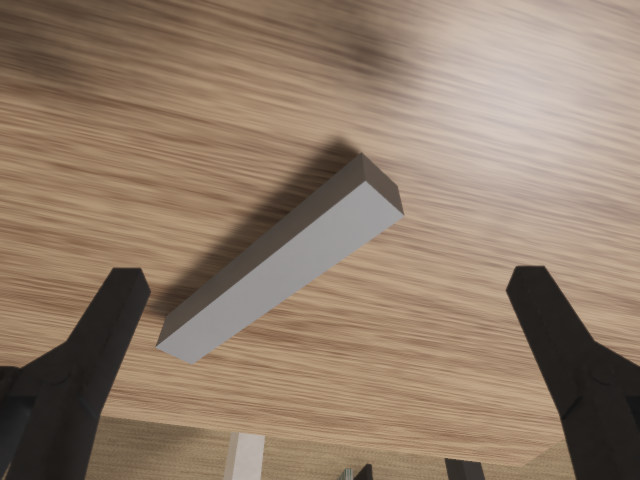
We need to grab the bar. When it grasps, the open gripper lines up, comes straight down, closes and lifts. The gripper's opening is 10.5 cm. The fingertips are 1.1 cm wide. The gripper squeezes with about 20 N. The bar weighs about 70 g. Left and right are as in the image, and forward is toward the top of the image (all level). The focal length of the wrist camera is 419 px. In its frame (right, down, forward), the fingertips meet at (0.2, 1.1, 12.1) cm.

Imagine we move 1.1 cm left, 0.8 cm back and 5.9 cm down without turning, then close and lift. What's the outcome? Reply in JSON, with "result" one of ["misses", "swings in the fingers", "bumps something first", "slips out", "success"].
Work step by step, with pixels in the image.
Open fingertips: (170, 188) and (428, 186)
Their height above the table: 1.2 cm
Way in: clear.
The fingers overlap it by 0.9 cm from their tips.
They meet a corner or a slope.
That's too steep for friction to hold.
Answer: {"result": "slips out"}
